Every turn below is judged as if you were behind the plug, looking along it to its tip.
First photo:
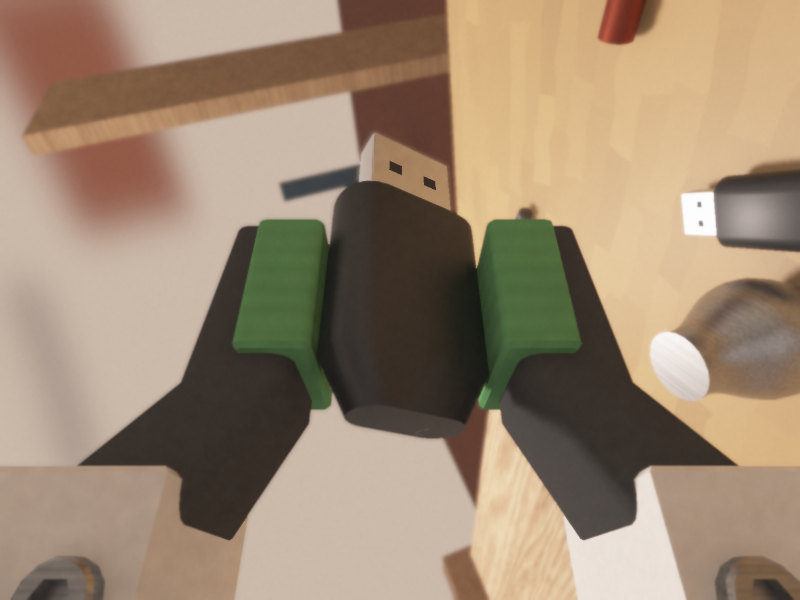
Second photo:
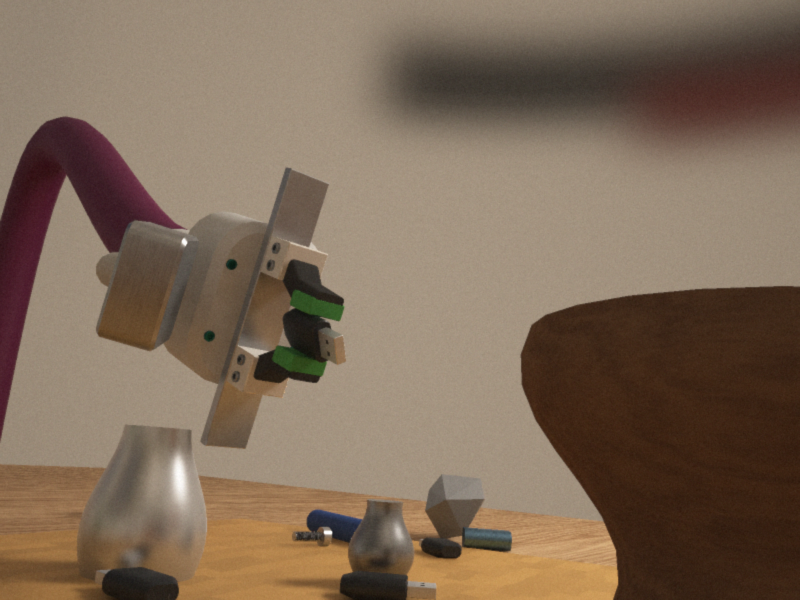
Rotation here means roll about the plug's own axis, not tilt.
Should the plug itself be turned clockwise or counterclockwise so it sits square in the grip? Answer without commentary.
Counterclockwise
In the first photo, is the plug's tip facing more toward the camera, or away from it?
Away
